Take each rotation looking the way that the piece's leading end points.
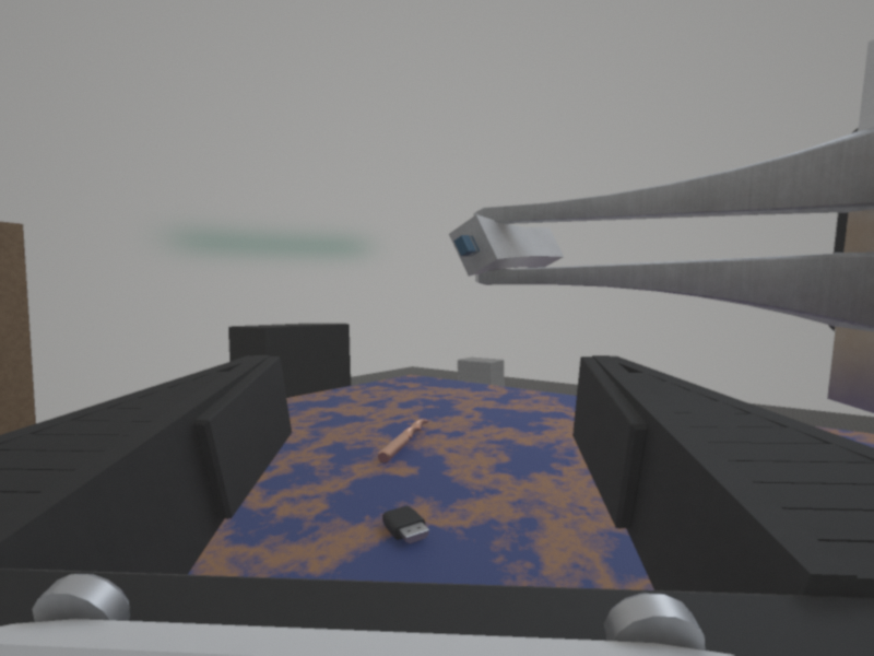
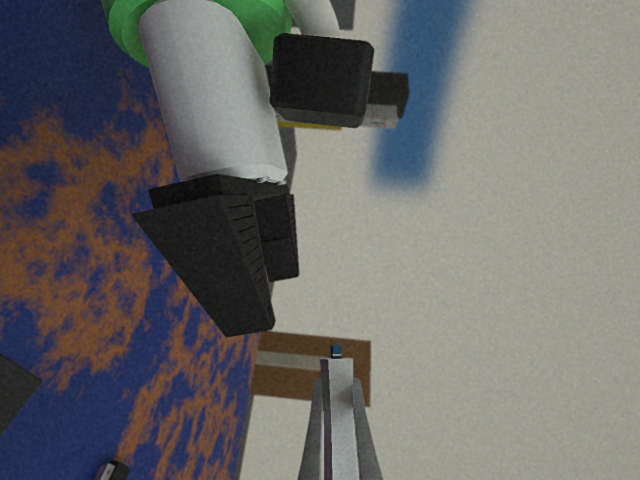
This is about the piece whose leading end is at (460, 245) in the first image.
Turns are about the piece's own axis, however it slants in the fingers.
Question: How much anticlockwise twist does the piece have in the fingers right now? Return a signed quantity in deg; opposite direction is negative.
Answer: -26
